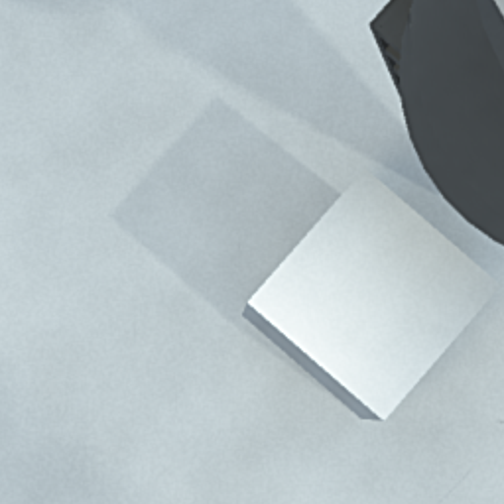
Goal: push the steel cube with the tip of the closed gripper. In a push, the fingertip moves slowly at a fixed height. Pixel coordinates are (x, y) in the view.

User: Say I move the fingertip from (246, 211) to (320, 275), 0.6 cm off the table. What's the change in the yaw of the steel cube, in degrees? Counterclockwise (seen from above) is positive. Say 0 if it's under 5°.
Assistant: 0
